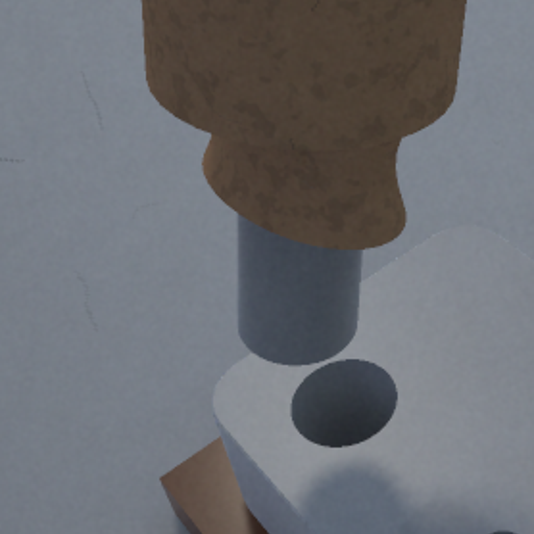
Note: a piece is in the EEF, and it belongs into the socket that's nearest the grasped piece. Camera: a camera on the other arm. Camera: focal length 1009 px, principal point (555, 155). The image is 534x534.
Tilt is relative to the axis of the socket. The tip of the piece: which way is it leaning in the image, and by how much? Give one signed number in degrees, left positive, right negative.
11.5°
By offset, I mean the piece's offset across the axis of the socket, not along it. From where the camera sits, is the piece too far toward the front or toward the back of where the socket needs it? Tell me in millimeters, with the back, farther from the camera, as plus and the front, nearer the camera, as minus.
-2.8 mm
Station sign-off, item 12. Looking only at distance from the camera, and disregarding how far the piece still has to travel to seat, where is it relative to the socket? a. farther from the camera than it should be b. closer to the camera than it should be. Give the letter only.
b
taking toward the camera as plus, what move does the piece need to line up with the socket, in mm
-2.8 mm
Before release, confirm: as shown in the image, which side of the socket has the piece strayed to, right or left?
Left
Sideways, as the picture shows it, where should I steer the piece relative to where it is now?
Further right
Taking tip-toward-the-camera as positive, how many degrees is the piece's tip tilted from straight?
6.5 degrees
